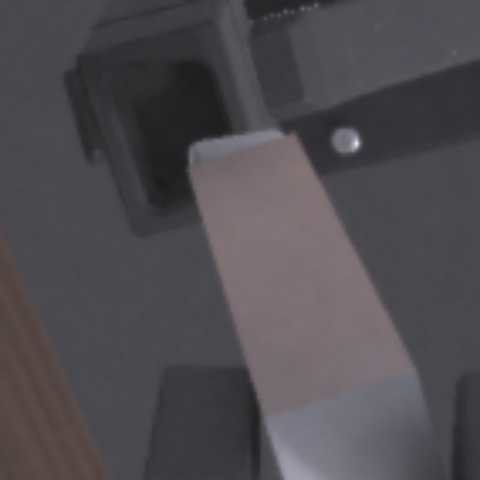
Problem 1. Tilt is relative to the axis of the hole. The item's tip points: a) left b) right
a
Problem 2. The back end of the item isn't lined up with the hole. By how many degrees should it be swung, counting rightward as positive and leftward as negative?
-10°
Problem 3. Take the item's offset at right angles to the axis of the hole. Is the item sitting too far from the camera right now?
Yes
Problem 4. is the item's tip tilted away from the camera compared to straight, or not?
yes
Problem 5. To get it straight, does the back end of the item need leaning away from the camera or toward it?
Away from the camera
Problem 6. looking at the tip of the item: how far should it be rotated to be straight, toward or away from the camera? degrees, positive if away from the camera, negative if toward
-5°
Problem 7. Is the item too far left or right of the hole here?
right
